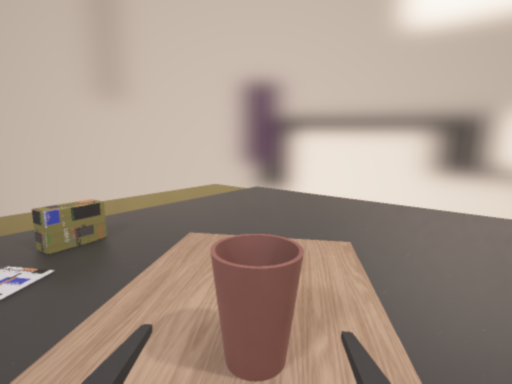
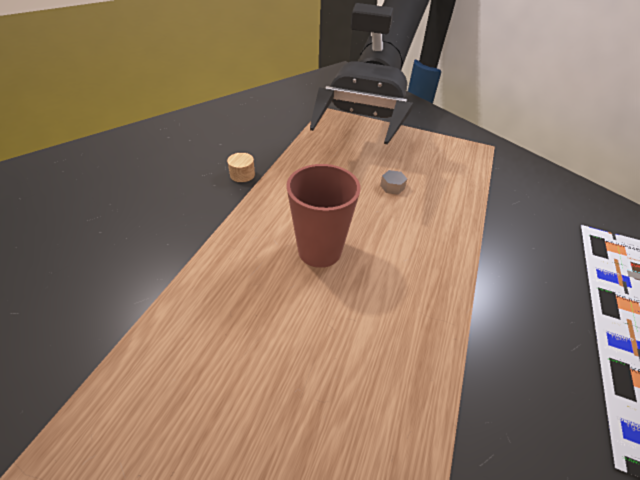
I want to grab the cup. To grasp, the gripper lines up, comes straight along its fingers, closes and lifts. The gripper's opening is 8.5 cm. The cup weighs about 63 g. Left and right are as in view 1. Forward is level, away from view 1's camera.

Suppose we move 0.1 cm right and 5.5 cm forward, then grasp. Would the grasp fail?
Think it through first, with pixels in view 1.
Open fingertips: [183, 272] and [316, 276]
Their height above the table: 9.6 cm
Way in: clear.
Between the pads: nothing. They close 0.8 cm short of it.
Answer: Yes

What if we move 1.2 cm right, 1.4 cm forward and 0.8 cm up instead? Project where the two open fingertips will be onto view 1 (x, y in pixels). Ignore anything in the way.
[184, 296] and [358, 302]

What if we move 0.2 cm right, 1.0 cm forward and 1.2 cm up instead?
[162, 292] and [339, 297]
